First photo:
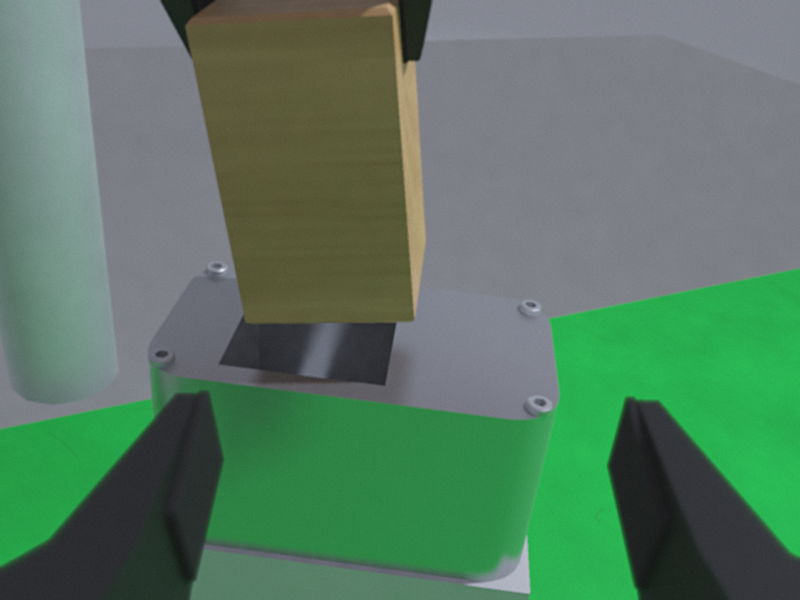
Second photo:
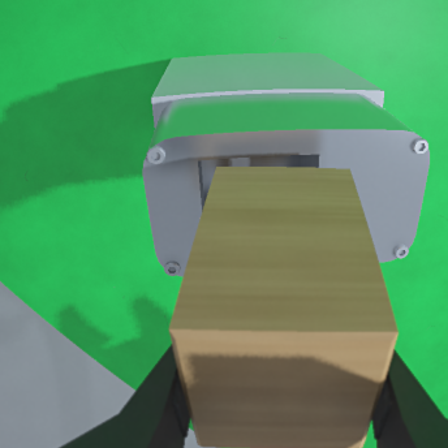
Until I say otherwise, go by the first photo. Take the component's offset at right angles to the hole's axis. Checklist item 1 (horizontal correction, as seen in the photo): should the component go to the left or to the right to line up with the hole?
Left
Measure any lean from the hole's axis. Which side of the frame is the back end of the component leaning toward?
Left
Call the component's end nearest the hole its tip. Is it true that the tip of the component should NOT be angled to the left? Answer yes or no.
no
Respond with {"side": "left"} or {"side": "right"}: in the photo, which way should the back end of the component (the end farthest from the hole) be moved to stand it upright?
{"side": "right"}
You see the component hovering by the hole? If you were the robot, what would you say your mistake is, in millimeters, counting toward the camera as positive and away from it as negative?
-2 mm
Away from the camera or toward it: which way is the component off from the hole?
away
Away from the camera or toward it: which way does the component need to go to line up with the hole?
toward
